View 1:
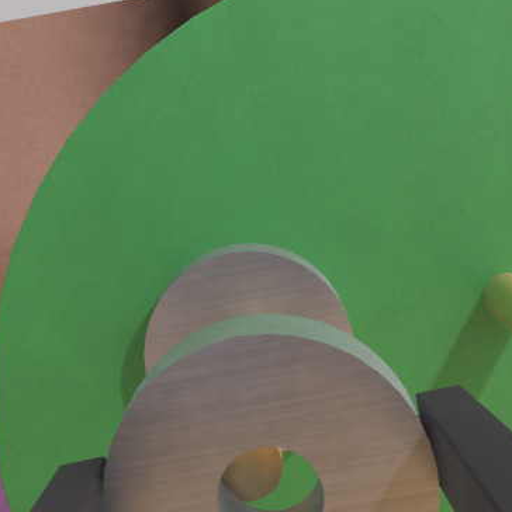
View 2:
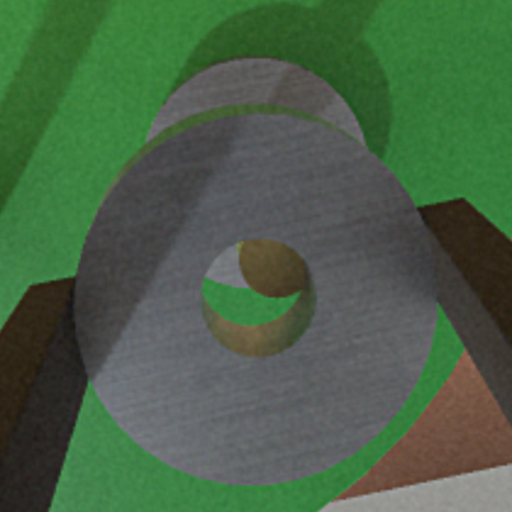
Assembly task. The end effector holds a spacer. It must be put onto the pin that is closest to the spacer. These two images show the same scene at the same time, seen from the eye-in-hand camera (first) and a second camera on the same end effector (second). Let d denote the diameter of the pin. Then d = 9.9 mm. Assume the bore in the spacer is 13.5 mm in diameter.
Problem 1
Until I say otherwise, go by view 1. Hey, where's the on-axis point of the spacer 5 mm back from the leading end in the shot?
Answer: (270, 481)

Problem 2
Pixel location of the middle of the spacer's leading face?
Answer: (271, 463)

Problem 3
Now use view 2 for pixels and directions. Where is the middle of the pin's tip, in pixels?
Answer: (277, 259)

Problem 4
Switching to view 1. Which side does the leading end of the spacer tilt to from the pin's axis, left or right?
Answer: Right

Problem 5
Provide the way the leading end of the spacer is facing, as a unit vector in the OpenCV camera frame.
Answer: [0.03, -0.08, 1.00]

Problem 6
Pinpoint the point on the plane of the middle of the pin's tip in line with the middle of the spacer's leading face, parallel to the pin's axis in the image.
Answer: (271, 459)

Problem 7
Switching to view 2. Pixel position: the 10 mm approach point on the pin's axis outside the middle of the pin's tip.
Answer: (284, 286)

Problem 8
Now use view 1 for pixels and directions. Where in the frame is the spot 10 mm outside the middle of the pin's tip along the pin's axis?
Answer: (246, 503)

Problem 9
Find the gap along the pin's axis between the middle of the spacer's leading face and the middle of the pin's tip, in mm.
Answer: 1.2 mm

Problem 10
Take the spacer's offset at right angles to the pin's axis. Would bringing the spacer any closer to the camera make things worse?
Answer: Yes

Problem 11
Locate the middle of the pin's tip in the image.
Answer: (247, 467)

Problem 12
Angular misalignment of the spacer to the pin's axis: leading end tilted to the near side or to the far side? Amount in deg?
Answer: Near side, 1°

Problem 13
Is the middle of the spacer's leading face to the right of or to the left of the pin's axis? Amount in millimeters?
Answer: Right, 3.3 mm

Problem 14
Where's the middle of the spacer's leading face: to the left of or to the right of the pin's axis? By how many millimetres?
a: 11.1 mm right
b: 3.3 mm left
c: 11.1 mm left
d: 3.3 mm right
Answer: d

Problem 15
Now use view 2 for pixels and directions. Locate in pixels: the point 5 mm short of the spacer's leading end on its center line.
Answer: (255, 284)

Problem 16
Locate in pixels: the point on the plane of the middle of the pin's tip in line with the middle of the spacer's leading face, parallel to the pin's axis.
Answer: (251, 268)

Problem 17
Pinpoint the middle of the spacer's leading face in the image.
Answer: (252, 271)

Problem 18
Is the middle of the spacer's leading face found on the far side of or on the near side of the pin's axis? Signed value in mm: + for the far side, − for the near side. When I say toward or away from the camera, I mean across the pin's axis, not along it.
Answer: 0.4
